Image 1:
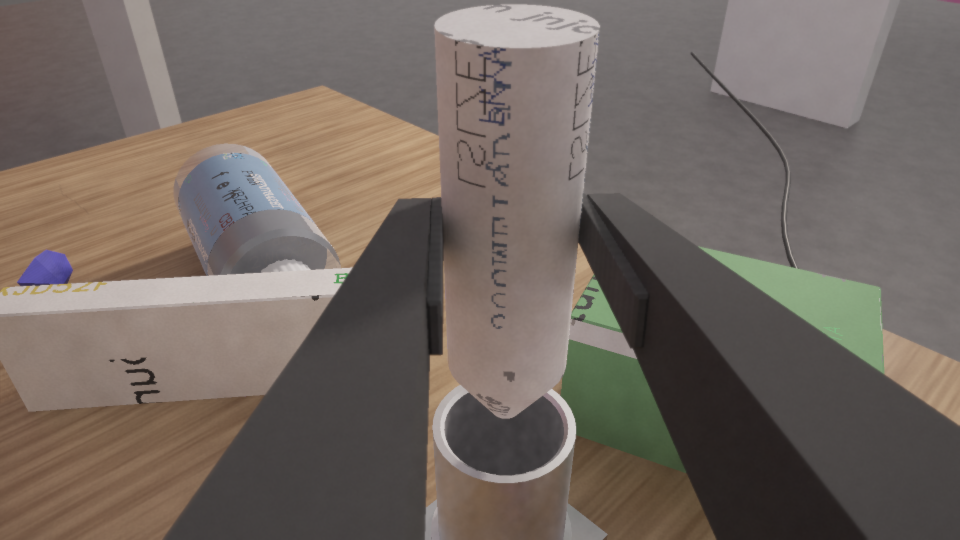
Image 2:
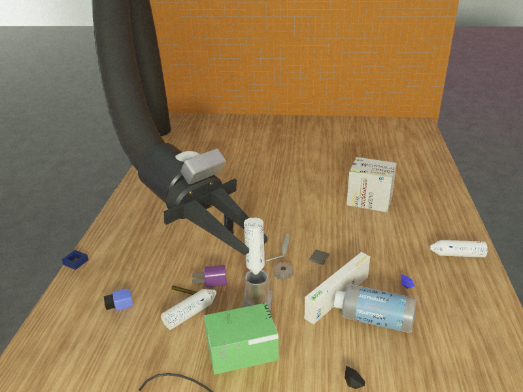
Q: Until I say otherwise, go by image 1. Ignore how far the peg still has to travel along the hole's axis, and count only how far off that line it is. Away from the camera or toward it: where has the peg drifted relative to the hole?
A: Toward it
